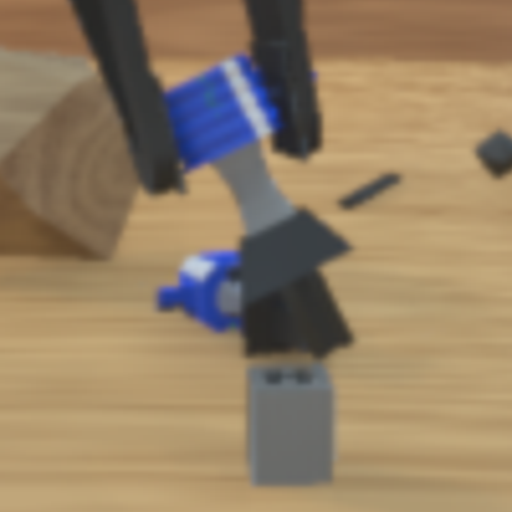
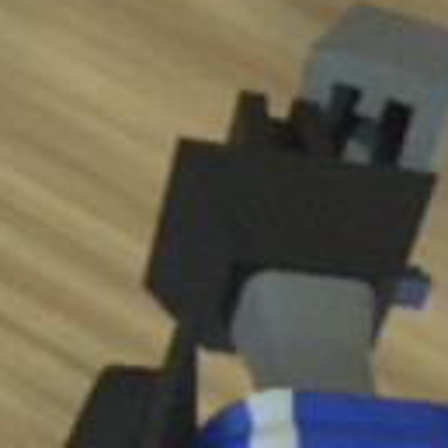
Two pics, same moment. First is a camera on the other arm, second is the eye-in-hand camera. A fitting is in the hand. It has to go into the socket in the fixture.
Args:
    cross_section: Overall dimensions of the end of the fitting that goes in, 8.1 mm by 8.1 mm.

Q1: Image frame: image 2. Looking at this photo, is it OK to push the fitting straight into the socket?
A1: No. Swing the fitting's tail end 23 deg left and 13 deg up in the image, pivoting on its tip. Roll it 2 deg counterclockwise, as seen from its tail end. Move the fitting 0.0083 m right and 0.0011 m down in the image. Then push it straight in.
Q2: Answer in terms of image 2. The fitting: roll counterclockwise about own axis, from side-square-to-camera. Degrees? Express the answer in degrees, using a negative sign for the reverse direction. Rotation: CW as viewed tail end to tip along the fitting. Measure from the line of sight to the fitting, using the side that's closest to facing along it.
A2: -22
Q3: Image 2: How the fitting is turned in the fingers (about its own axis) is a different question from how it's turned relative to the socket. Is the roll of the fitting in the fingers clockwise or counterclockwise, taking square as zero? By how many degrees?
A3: 14 deg clockwise
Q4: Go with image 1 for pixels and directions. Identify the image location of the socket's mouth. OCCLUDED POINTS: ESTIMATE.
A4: (289, 376)
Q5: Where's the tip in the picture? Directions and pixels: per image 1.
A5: (334, 349)
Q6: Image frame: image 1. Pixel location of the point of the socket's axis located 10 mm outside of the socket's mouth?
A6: (289, 323)
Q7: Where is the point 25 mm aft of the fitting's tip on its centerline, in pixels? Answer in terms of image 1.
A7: (272, 226)
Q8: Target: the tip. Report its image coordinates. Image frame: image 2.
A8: (270, 127)
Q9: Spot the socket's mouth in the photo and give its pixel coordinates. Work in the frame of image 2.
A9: (362, 131)
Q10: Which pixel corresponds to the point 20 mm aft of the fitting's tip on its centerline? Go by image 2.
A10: (293, 266)
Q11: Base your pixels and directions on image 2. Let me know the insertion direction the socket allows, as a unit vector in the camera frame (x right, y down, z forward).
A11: [0.31, -0.29, 0.90]
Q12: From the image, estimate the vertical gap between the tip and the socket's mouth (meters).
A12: 0.0047
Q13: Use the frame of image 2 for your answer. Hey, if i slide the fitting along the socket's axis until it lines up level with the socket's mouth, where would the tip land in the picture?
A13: (283, 111)
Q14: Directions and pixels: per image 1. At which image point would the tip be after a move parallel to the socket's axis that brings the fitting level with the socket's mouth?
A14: (334, 373)
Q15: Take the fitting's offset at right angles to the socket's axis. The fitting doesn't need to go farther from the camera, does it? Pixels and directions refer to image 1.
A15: No, it doesn't.
